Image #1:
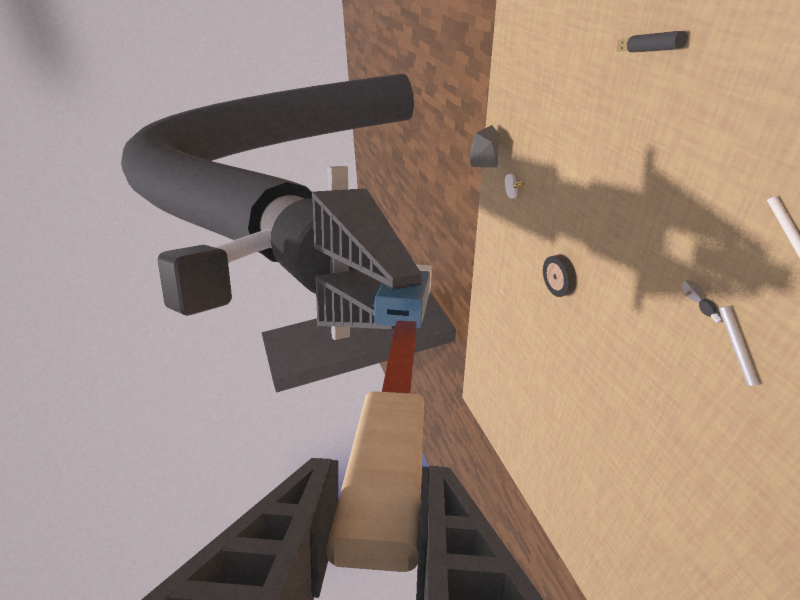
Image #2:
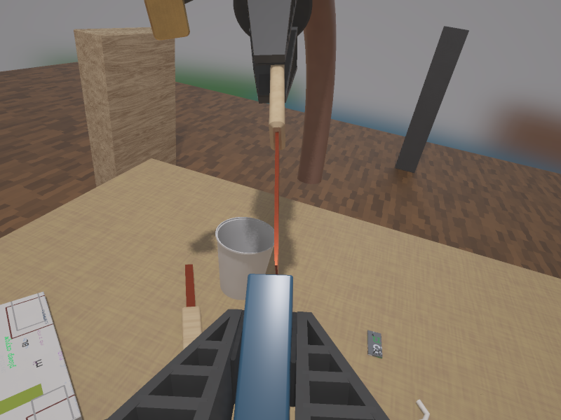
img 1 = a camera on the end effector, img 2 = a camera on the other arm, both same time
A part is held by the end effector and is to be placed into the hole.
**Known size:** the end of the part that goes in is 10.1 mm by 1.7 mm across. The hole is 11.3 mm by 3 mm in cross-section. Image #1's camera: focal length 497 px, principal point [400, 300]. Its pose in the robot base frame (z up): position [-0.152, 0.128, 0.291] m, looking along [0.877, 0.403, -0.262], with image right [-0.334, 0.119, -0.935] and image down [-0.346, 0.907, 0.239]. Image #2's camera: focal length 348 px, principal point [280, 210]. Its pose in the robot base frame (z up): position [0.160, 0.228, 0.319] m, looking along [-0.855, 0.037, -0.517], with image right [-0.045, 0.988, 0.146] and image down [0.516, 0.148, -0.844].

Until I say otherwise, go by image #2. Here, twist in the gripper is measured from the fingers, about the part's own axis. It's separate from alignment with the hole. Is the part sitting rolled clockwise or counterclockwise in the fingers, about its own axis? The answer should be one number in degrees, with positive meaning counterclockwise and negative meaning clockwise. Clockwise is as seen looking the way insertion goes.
0
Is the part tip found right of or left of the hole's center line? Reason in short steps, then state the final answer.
Tip at [276, 270], hole at [272, 285]
Gap along the axis ≈ 8.0 mm
Pushed straight in, it lands at [275, 290]
Its miss has a component of 3.6 px right
Scale that way ≈ 2.66 px/mm
Offset = 3.6 / 2.66 = 1.4 mm
Answer: right
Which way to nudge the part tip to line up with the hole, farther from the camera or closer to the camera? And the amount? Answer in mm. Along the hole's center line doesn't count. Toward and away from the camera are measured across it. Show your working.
Image #2: tip at [276, 270], hole at [272, 285]
Image #1: tip at [406, 321], hole at [398, 312]
Let g be the gap along the axis, d the offset away from image #2's camera, and s the offset to the right in image #2
s ≈ 1.3 mm
In image #2 it looks 5.8 mm out along the axis: 0.95 g - 0.32 d = 5.8
In image #1 it looks 5.5 mm across the axis (right is positive): 0.93 d + 0.36 s = 5.5
Solving: g = 7.9 mm, d = 5.4 mm
Answer: closer, 5.4 mm
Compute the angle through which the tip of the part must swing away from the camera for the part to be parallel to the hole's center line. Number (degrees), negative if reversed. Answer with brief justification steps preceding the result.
Tip at [276, 270]
50 mm back along its center line: [277, 175]
If it were straight, that would be at [282, 170]
The difference has a component of 4.9 px farther from the camera
At about 1.29 px/mm, that's 4.9 / 1.29 = 3.8 mm
Its tail end leans asin(3.8 / 50) = 4° that way, so its tip points closer to the camera
Answer: 4
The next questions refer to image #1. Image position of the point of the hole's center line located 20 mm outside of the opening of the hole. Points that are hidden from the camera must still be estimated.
[391, 329]
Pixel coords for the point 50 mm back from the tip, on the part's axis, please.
[399, 367]
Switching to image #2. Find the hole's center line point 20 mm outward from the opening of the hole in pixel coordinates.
[275, 237]
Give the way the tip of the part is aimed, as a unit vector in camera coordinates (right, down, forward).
[0.00, 0.81, -0.58]
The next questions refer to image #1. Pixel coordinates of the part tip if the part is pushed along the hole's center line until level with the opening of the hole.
[408, 315]
